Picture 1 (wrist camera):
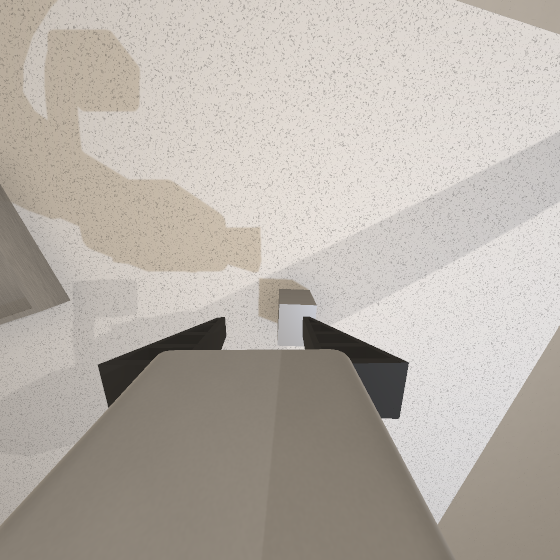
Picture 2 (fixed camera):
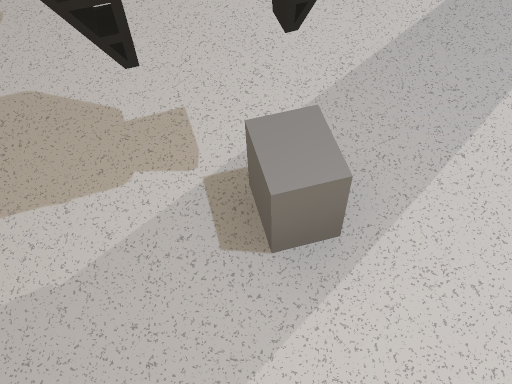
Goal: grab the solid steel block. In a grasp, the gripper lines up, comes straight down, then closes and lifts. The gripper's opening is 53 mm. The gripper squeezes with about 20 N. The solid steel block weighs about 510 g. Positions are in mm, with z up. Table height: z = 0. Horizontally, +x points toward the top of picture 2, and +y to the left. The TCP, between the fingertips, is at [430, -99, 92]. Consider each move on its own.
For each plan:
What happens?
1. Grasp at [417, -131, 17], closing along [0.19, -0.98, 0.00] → It's held firmly, and lifts cleanly.
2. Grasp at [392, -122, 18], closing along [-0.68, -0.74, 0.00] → It slips out as the fingers close.
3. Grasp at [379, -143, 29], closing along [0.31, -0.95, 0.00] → The fingers miss it, and close on air.
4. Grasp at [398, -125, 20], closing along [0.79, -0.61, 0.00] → A finger hits the solid steel block on the way in.
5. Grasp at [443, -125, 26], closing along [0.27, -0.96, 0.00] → It's held firmly, and lifts cleanly.
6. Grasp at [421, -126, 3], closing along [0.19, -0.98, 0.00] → It's held firmly, and lifts cleanly.
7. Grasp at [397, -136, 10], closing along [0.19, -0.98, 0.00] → It's held firmly, and lifts cleanly.
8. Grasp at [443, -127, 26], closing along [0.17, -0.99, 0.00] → It's held firmly, and lifts cleanly.
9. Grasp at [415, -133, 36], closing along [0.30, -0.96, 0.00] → It's held firmly, and lifts cleanly.
